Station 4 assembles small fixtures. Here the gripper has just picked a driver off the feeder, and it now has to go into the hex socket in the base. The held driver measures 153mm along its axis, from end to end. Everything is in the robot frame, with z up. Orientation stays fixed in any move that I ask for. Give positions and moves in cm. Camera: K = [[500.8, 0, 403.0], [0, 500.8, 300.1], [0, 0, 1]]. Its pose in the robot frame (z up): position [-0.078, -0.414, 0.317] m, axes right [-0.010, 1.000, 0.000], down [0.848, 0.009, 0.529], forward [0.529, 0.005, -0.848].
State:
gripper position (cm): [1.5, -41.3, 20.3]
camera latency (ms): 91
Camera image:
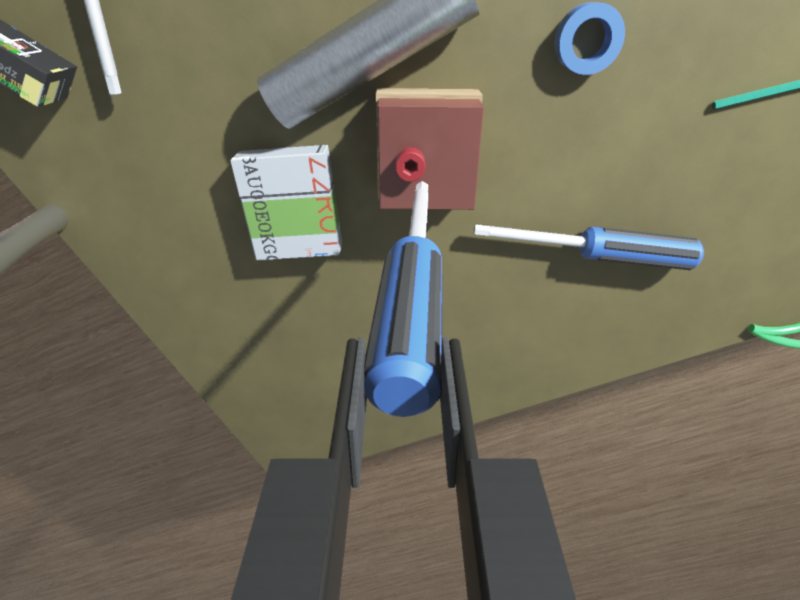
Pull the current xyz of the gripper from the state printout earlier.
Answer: [1.5, -41.3, 20.3]
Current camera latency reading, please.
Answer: 91 ms
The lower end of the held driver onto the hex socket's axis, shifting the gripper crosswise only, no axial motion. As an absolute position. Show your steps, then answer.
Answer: Now at [1.5, -41.3, 20.3]
Move by [-0.7, -0.6, 0.0]
x: 1.5 - 0.7 = 0.8
y: -41.3 - 0.6 = -41.9
z: 20.3 + 0.0 = 20.3
Answer: [0.8, -41.9, 20.3]
